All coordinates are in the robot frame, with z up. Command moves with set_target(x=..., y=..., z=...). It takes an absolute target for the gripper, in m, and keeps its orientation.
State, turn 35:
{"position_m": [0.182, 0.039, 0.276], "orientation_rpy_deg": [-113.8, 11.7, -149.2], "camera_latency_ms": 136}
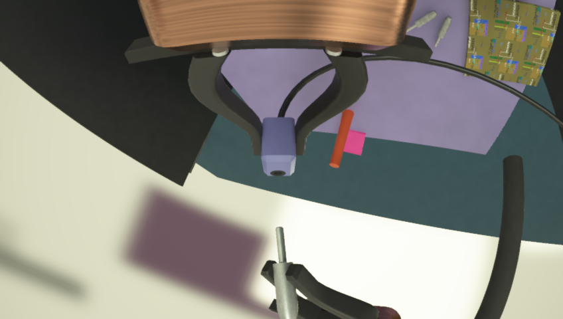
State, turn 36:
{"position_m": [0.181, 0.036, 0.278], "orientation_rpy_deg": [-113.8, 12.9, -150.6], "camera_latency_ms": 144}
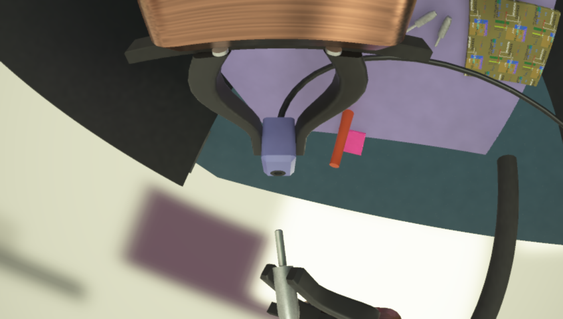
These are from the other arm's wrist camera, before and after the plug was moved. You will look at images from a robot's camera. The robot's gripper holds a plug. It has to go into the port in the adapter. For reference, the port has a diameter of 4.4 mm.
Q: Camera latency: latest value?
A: 144 ms
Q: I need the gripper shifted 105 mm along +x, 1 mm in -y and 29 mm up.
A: set_target(x=0.286, y=0.035, z=0.307)
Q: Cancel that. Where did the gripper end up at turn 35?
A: [0.182, 0.039, 0.276]
